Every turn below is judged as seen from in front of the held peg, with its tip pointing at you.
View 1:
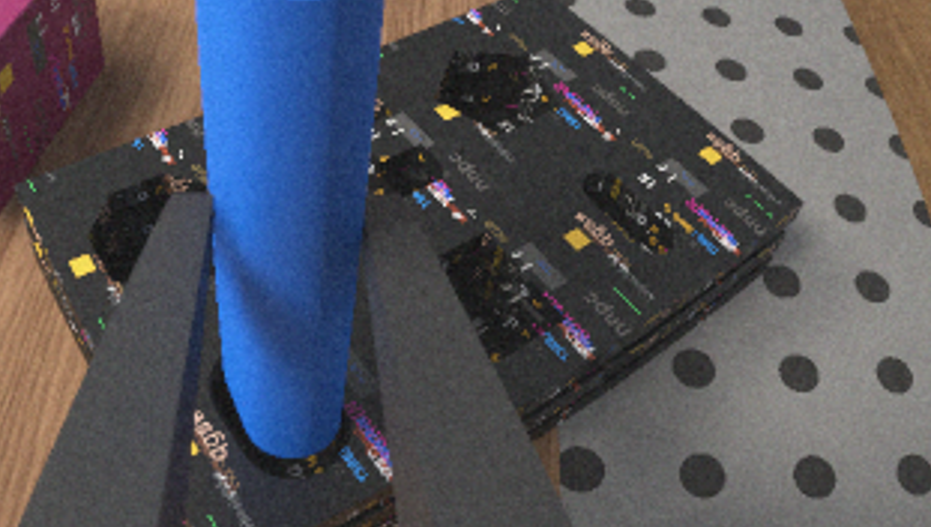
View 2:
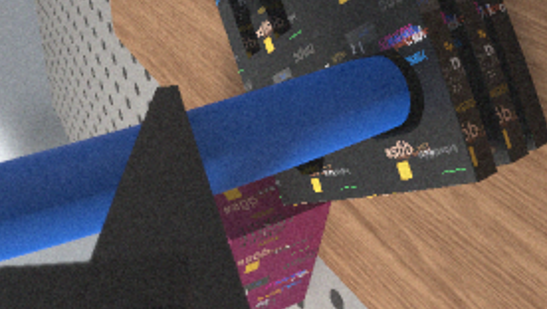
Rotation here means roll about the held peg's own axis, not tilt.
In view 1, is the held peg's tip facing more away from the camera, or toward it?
Away
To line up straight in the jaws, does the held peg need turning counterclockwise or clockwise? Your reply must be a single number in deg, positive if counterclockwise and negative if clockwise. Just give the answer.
20
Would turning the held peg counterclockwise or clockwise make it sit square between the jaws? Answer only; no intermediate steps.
Counterclockwise
